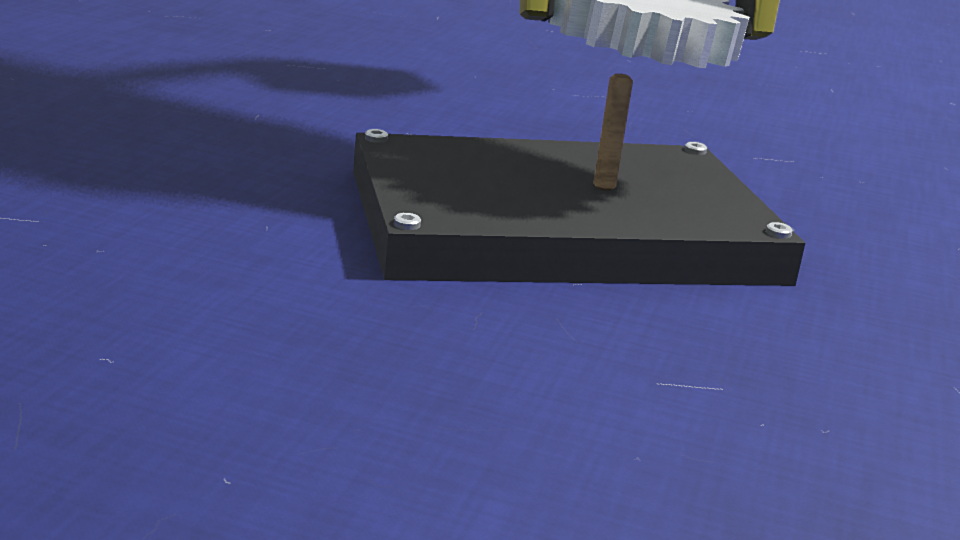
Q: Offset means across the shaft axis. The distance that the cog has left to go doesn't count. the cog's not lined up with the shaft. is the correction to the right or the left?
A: to the left
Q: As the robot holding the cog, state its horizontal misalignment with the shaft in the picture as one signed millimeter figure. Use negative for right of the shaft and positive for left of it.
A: -3.8 mm
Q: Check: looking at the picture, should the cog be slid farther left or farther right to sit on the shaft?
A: Farther left
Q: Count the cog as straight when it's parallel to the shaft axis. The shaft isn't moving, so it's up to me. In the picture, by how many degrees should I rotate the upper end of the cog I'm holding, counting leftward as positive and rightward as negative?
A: 4°
